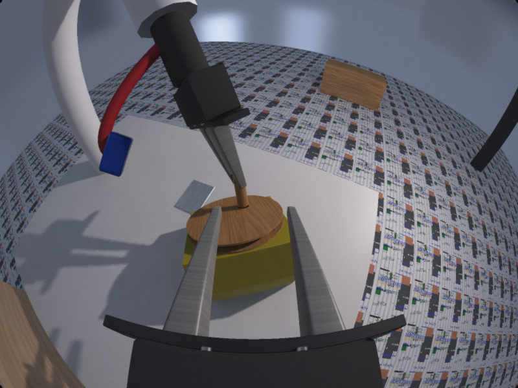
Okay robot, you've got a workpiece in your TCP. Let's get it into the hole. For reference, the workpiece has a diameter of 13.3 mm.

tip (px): (243, 206)
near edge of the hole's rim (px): (243, 208)
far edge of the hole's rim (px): (243, 203)
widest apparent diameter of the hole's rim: 11 px
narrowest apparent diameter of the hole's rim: 5 px
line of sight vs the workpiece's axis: 65 degrees
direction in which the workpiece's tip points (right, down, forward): [0.12, 0.92, 0.38]
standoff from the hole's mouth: 0.6 mm
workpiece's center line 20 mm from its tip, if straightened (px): (240, 191)
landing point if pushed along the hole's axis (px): (243, 206)
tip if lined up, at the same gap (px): (243, 205)
